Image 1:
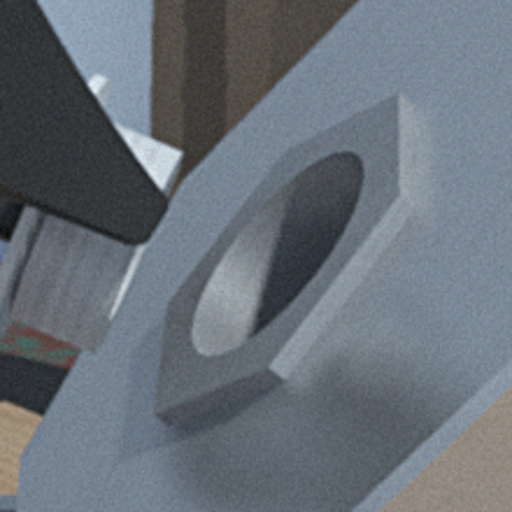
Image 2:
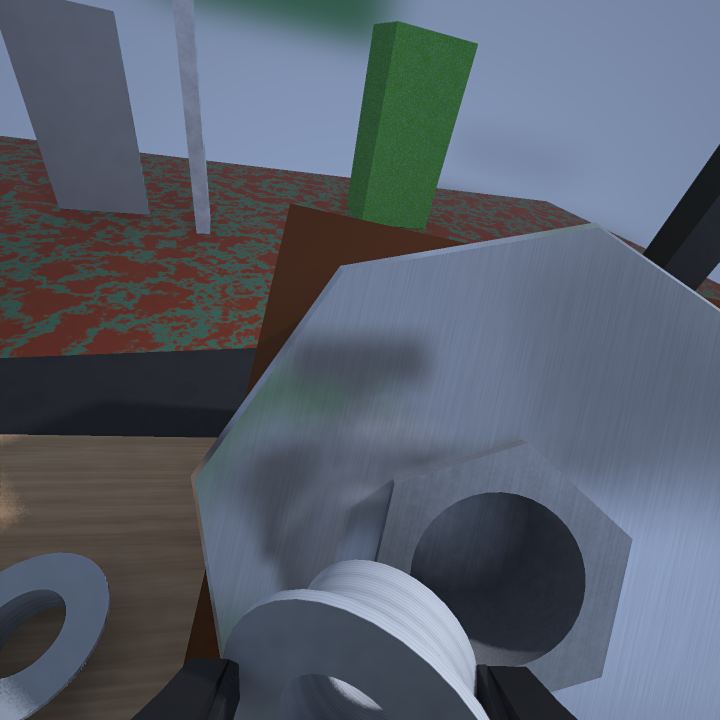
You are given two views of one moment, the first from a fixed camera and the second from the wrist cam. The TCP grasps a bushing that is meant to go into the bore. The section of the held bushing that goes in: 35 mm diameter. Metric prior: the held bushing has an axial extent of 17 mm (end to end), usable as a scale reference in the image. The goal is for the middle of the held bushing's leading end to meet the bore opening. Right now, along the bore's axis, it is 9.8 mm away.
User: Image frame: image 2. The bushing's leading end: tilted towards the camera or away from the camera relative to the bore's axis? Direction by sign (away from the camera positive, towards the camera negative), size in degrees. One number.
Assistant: -2
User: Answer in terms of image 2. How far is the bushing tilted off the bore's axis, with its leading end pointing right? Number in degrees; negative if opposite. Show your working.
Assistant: Leading end at (382, 644)
10 mm back along its center line: (363, 696)
If it were straight, that would be at (386, 692)
The difference has a component of 24.9 px left
At about 5.98 px/mm, that's 24.9 / 5.98 = 4.2 mm
Its tail end leans asin(4.2 / 10) = 25° that way, so its leading end points right
Answer: 25
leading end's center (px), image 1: (138, 253)
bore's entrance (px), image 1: (276, 251)
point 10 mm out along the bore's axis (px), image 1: (228, 212)
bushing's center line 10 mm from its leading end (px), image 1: (81, 228)
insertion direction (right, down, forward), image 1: [0.73, 0.61, 0.30]
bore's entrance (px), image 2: (497, 579)
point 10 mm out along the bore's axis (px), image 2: (517, 611)
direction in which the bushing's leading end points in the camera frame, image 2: [0.39, -0.15, 0.91]
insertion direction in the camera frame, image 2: [0.01, 0.01, 1.00]
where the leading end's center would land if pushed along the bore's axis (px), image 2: (379, 609)
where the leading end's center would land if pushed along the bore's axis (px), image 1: (184, 289)
